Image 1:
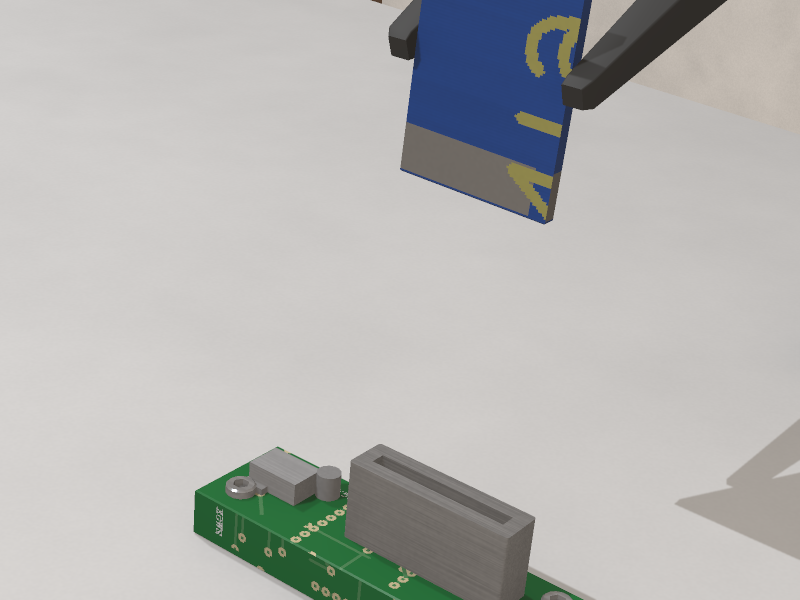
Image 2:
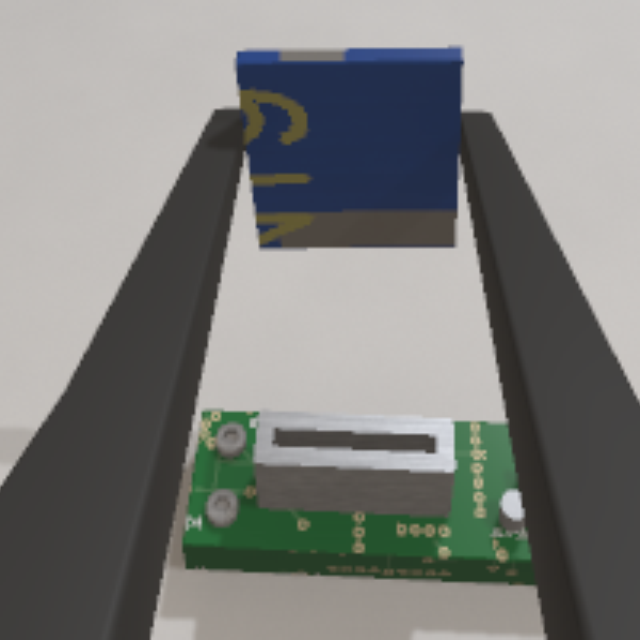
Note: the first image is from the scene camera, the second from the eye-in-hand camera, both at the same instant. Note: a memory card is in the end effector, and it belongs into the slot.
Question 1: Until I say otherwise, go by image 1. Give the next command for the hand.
It's lined up and straight, so slide it straight in.
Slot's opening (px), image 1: (441, 488)
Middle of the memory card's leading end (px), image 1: (474, 195)
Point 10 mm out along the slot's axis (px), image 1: (447, 431)
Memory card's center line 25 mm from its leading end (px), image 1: (501, 18)
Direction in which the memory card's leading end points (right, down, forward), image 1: [-0.12, 0.89, 0.43]
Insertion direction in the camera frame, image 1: [-0.09, 0.90, 0.42]
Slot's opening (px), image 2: (354, 440)
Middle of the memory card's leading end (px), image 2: (357, 241)
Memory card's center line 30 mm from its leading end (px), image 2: (349, 68)
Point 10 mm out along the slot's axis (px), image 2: (355, 404)
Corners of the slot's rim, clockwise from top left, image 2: (273, 428), (436, 435), (437, 453), (272, 445)
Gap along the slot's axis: 47.5 mm
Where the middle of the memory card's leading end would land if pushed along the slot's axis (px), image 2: (354, 439)
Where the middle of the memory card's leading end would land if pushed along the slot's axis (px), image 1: (440, 489)
